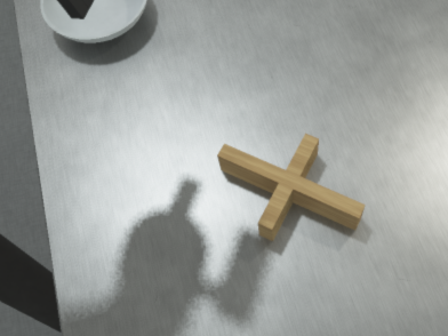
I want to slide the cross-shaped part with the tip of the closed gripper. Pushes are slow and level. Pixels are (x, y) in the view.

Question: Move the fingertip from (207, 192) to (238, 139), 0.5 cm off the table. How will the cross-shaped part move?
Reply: It slides, and turns clockwise by about 25° (seen from above).
